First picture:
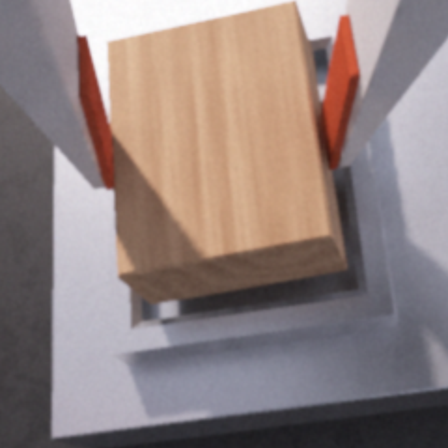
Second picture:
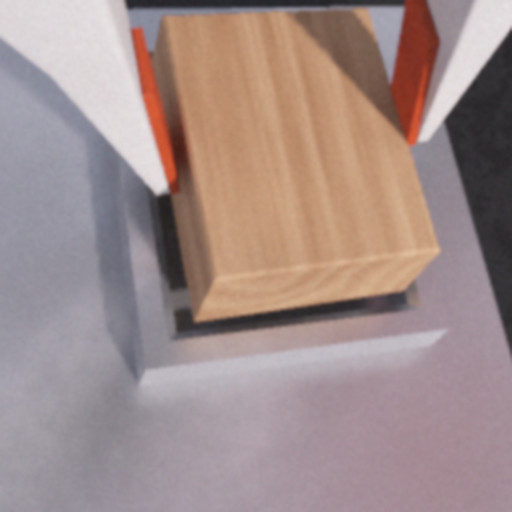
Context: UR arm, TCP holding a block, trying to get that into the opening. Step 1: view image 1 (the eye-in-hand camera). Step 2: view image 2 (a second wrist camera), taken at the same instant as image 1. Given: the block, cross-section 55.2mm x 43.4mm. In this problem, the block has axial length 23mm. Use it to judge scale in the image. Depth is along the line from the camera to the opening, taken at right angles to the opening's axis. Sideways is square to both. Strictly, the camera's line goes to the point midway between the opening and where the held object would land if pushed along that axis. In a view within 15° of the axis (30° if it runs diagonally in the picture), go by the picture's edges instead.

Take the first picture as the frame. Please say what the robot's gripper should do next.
It's lined up and straight, so guide it straight in.

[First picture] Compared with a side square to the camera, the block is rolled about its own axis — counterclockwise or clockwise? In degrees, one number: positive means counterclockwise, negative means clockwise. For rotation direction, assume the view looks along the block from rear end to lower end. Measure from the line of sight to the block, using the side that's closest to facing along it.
-23
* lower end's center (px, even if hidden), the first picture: (236, 171)
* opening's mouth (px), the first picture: (236, 175)
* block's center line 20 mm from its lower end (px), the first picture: (213, 135)
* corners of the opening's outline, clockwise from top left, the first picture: (132, 79), (325, 44), (357, 287), (139, 319)
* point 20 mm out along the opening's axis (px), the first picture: (213, 139)
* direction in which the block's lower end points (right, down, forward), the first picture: [0.19, 0.40, 0.90]
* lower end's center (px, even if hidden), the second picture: (273, 181)
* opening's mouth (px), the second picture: (272, 177)
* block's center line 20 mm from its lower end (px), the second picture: (296, 135)
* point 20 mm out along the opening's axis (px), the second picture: (295, 132)
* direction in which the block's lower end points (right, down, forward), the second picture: [-0.29, 0.47, 0.83]
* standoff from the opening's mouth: 0.2 mm
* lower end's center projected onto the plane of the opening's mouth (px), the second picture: (272, 181)
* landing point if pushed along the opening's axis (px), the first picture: (236, 172)

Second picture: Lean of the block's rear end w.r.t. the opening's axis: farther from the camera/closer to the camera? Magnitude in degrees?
0°

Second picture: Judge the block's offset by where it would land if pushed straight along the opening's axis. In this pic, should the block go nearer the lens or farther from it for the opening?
Farther
